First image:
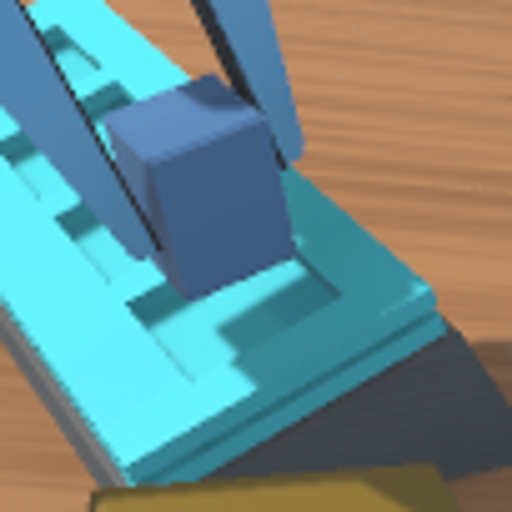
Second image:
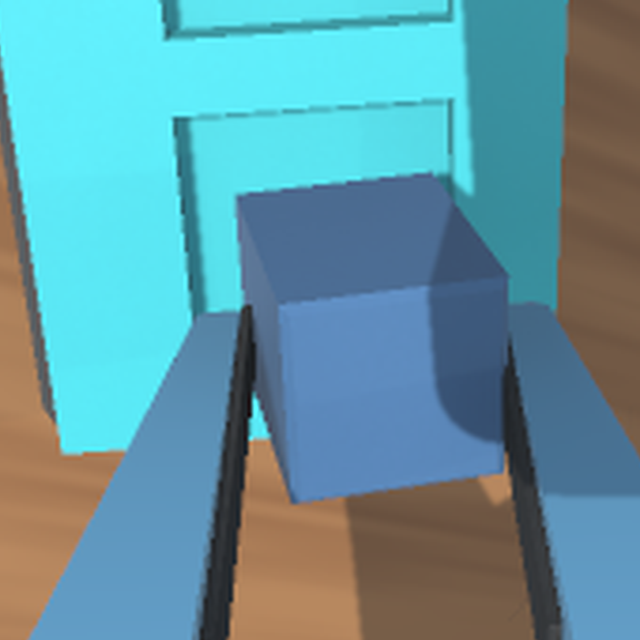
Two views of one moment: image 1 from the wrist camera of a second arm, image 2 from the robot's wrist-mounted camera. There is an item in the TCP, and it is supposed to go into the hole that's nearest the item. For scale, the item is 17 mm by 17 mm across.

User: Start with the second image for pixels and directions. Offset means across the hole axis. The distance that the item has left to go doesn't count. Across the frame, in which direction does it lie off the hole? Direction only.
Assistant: right

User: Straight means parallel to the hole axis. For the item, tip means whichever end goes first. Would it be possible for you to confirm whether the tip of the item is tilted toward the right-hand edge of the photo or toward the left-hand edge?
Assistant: It is tilted toward the left-hand edge.

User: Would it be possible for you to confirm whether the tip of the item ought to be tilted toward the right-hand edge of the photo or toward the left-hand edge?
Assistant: It ought to be tilted toward the right-hand edge.
